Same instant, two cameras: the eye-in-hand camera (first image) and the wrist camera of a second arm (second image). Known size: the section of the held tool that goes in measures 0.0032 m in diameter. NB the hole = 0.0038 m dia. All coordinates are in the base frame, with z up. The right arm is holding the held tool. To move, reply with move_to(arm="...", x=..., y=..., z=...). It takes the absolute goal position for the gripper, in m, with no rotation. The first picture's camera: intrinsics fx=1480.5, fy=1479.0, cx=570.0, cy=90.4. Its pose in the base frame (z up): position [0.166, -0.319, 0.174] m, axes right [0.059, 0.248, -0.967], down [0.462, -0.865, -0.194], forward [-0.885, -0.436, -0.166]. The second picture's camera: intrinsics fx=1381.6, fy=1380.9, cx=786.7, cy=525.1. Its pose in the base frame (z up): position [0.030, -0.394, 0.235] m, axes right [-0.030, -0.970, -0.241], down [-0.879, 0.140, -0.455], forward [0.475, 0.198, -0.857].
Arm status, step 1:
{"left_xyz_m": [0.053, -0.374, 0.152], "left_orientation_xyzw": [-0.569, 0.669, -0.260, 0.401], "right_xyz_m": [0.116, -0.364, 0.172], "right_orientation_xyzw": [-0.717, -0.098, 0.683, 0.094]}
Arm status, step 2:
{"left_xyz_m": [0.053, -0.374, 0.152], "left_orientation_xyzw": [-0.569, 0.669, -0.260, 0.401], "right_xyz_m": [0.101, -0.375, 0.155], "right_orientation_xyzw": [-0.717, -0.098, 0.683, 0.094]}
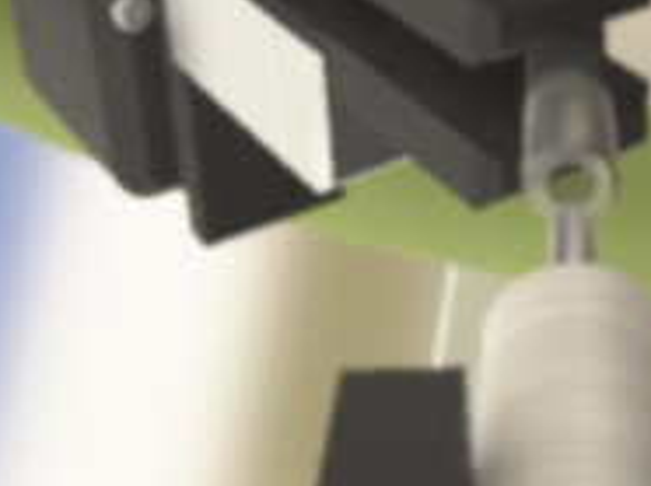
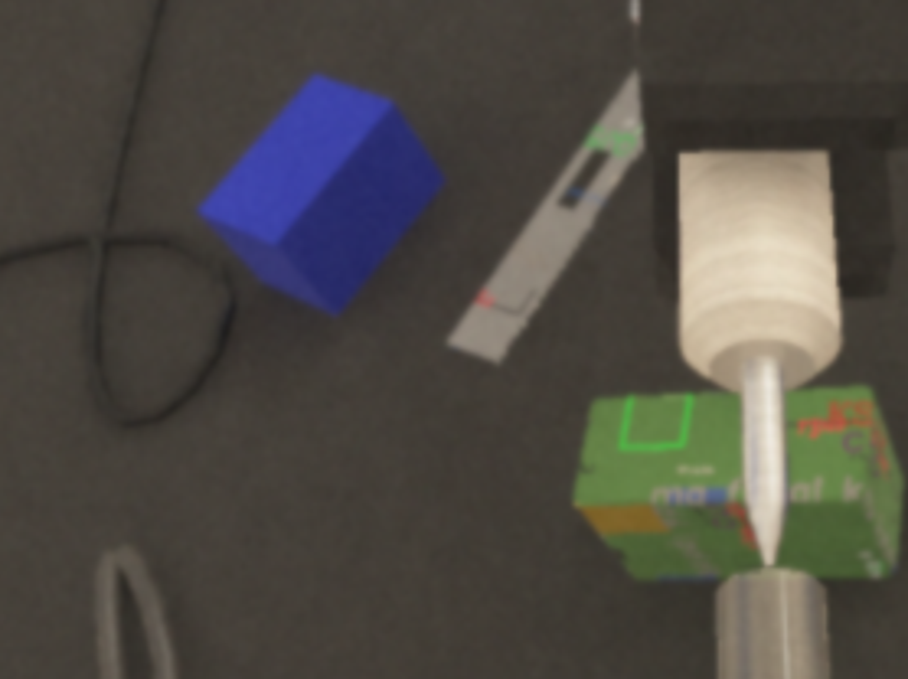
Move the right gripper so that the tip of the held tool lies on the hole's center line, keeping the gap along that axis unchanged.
move_to(arm="right", x=0.101, y=-0.375, z=0.155)
